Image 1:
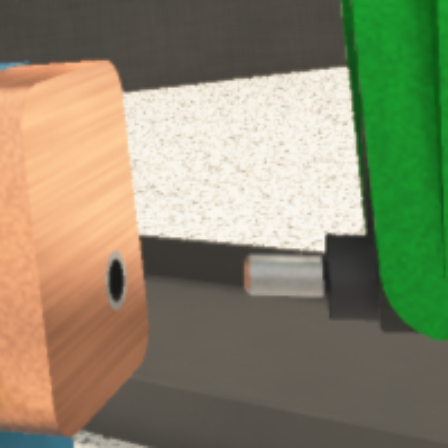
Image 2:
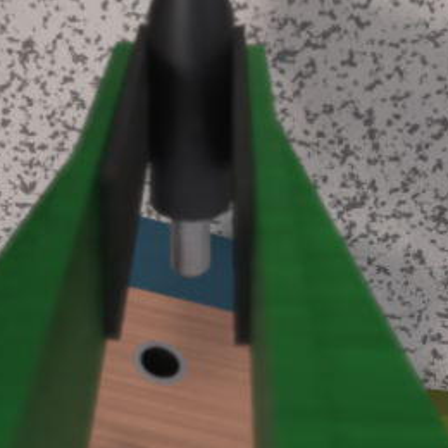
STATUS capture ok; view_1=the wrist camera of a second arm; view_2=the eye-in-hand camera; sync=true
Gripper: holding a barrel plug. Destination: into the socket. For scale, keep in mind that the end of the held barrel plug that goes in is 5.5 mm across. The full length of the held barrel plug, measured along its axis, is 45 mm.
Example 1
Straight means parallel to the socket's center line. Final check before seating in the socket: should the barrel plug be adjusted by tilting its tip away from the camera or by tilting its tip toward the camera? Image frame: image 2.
It should be adjusted by tilting its tip 2° away from the camera.
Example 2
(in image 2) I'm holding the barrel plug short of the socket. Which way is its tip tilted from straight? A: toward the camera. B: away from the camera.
A
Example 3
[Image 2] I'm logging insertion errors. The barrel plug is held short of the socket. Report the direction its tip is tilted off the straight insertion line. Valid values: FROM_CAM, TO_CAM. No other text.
TO_CAM
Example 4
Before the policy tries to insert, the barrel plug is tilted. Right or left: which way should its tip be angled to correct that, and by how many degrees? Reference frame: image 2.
Left, 14 degrees
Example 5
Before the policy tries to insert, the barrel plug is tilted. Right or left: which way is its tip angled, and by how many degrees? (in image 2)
Right, 14 degrees
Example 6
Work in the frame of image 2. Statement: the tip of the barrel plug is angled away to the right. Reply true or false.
true
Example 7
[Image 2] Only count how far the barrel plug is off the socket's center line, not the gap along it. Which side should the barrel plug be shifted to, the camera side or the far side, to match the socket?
The far side, 1.3 mm.
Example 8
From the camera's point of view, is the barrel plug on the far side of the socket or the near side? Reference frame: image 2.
The near side
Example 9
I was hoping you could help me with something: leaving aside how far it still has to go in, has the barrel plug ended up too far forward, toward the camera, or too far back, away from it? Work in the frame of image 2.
forward
